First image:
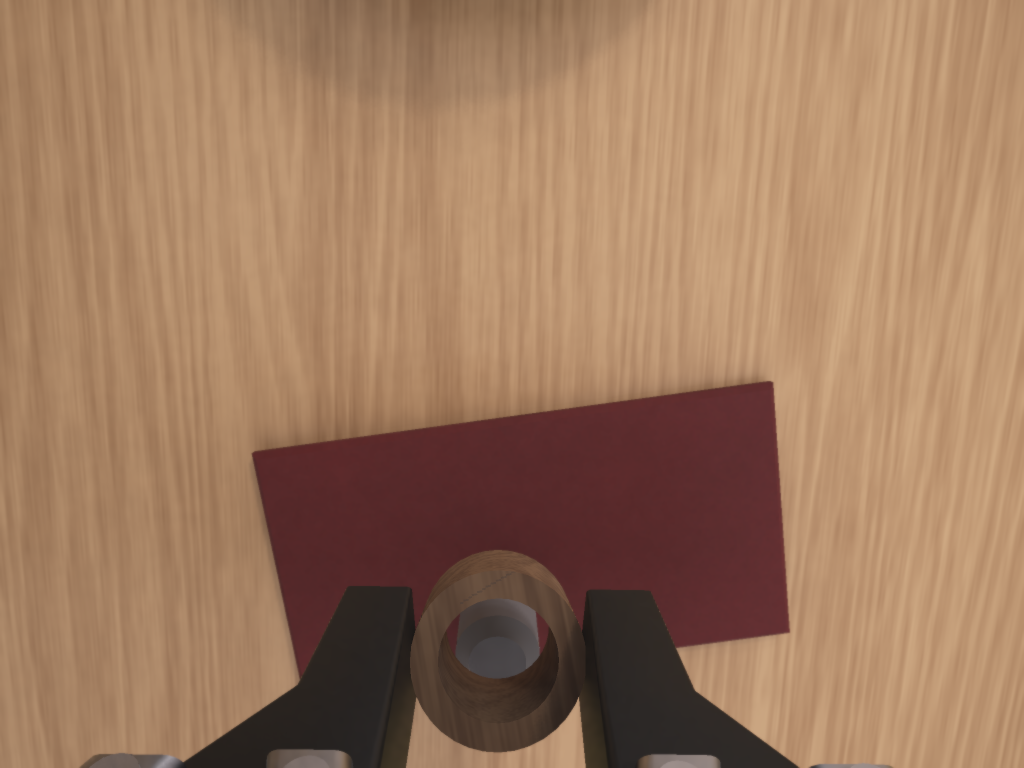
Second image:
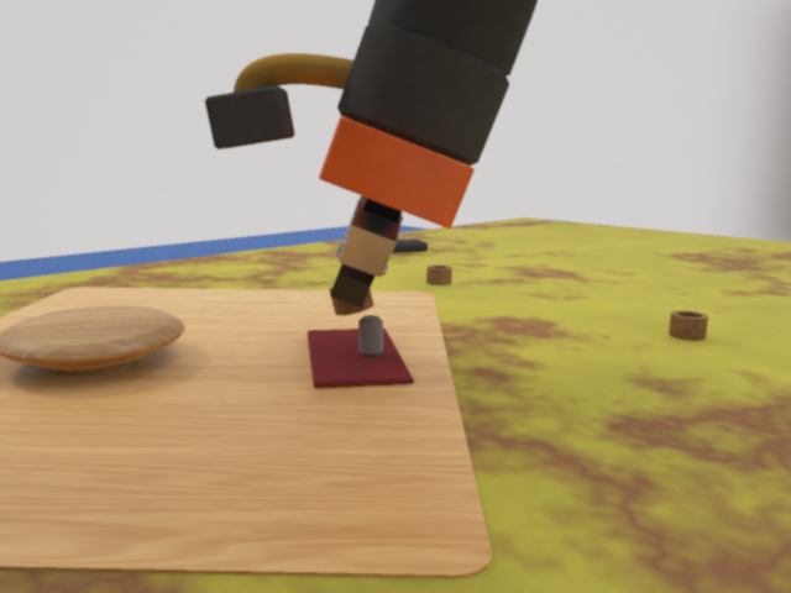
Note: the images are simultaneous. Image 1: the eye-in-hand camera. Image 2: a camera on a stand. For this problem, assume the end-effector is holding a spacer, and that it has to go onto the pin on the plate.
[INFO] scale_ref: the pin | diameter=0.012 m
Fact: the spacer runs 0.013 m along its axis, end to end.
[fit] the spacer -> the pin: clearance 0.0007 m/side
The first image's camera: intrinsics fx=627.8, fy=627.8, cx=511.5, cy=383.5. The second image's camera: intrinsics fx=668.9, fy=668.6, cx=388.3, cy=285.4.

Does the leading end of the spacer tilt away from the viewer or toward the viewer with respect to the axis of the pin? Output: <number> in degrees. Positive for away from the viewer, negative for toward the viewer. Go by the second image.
-1
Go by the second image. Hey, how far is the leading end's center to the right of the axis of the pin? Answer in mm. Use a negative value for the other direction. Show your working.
Leading end at (354, 309), pin at (370, 317)
Gap along the axis ≈ 3.8 mm
Pushed straight on, it lands at (354, 317)
Its miss has a component of 16.1 px to the left
Scale that way ≈ 2.04 px/mm
Offset = 16.1 / 2.04 = 7.9 mm
=> -7.9
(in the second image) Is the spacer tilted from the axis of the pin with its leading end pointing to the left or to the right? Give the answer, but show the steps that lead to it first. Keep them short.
Leading end at (354, 309)
10 mm back along its center line: (349, 290)
If it were straight, that would be at (354, 289)
The difference has a component of 5.0 px to the left
At about 2.06 px/mm, that's 5.0 / 2.06 = 2.4 mm
Its tail end leans asin(2.4 / 10) = 14° that way, so its leading end points to the right
=> Right
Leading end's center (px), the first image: (497, 625)
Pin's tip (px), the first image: (497, 663)
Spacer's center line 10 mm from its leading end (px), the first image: (498, 652)
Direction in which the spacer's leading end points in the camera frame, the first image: [-0.03, 0.08, 1.00]
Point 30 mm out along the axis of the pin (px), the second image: (371, 256)
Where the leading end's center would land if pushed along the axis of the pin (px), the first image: (497, 610)
